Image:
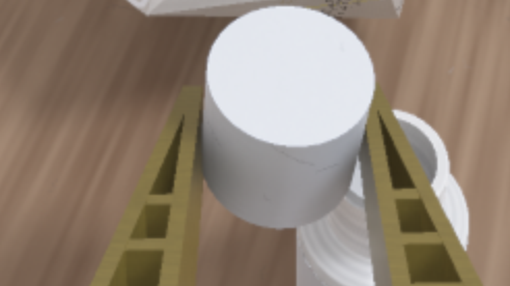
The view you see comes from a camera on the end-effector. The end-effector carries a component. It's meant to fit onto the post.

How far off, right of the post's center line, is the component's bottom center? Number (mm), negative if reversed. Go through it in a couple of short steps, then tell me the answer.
Bottom at (277, 157), post at (387, 159)
Gap along the axis ≈ 4.7 mm
Pushed straight on, it lands at (278, 175)
Its miss has a component of 108.8 px left
Scale that way ≈ 6.88 px/mm
Offset = 108.8 / 6.88 = 15.8 mm
So: -15.8

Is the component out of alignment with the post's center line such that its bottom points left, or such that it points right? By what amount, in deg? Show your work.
Bottom at (277, 157)
20 mm back along its center line: (290, 73)
If it were straight, that would be at (275, 73)
The difference has a component of 15.3 px right
At about 7.61 px/mm, that's 15.3 / 7.61 = 2.0 mm
Its back end leans asin(2.0 / 20) = 6° that way, so its bottom points left
So: left, 6 degrees

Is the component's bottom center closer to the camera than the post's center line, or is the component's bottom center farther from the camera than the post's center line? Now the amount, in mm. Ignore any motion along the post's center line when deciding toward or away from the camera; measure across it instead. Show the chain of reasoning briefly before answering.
Bottom at (277, 157), post at (387, 159)
Gap along the axis ≈ 4.7 mm
Pushed straight on, it lands at (278, 175)
Its miss has a component of 21.0 px closer to the camera
Scale that way ≈ 6.12 px/mm
Offset = 21.0 / 6.12 = 3.4 mm
So: closer, 3.4 mm
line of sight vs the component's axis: 32 degrees
